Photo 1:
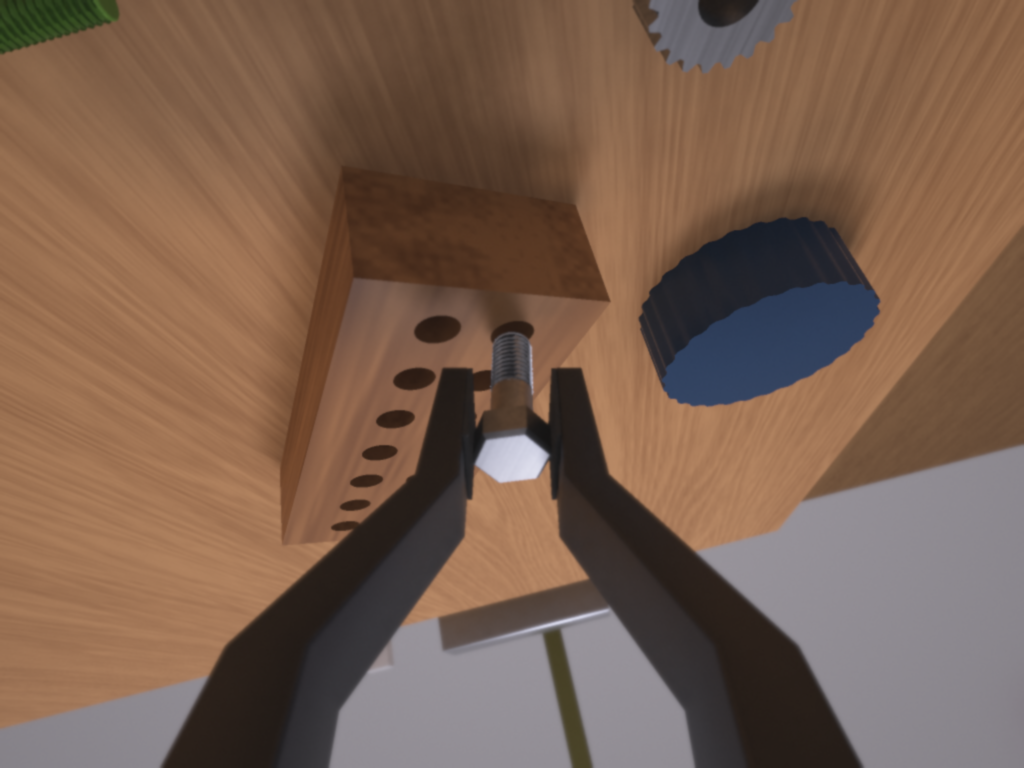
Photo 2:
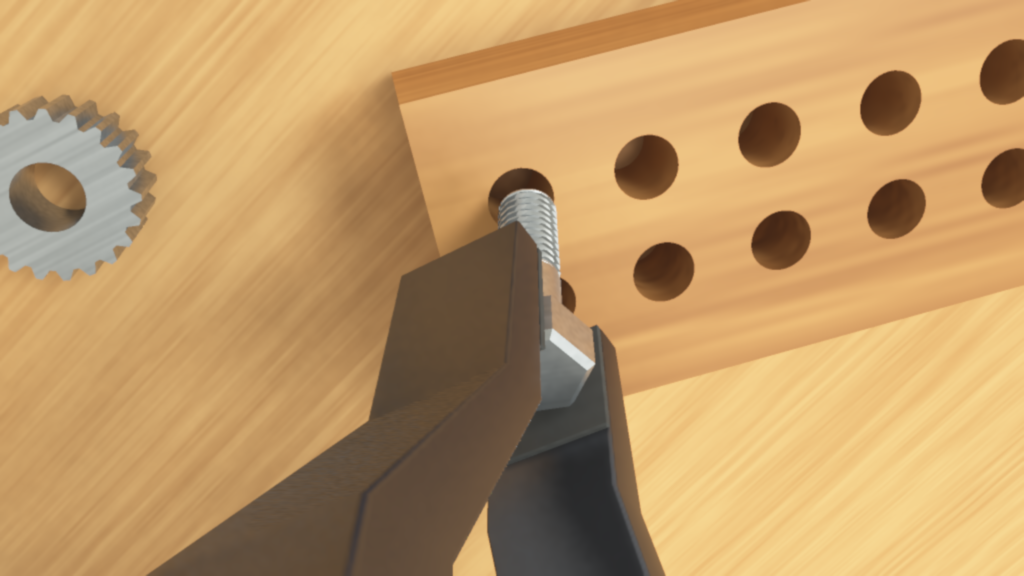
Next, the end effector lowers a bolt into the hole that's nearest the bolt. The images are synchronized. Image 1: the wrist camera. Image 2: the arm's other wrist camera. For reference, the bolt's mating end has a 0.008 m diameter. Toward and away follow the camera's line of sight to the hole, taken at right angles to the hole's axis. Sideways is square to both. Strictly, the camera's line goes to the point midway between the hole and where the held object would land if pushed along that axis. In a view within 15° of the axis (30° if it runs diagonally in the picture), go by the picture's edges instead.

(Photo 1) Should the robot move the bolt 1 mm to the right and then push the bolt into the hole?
Not yet. Swing the bolt's back end 9° to the right and 20° further from the camera, pivoting on its leading end. Then make that move, and slide it straight in.
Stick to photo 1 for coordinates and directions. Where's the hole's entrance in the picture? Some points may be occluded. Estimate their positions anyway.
[512, 334]
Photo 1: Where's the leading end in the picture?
[511, 346]
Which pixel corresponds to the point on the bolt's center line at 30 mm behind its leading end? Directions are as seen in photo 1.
[511, 458]
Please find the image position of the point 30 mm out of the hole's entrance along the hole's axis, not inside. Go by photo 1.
[546, 468]
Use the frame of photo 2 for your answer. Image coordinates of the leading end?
[527, 211]
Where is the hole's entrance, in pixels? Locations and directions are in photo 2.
[521, 200]
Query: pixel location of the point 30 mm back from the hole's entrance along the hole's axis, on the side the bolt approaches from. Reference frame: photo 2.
[567, 279]
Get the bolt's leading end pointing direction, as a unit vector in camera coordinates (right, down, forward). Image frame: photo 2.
[0.00, -0.67, 0.75]
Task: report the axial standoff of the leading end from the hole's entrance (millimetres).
3 mm
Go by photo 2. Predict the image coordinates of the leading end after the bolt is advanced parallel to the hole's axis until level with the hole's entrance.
[523, 205]
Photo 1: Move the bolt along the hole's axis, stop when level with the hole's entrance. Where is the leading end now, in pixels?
[508, 334]
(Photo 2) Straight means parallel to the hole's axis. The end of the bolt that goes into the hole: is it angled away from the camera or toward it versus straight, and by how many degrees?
Toward the camera, 14°
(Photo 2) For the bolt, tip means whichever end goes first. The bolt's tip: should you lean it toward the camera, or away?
away
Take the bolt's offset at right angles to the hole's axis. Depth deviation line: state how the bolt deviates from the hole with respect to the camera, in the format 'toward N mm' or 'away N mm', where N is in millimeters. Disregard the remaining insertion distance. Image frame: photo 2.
away 1 mm
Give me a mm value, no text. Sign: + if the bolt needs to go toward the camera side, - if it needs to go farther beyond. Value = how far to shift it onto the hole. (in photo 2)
1
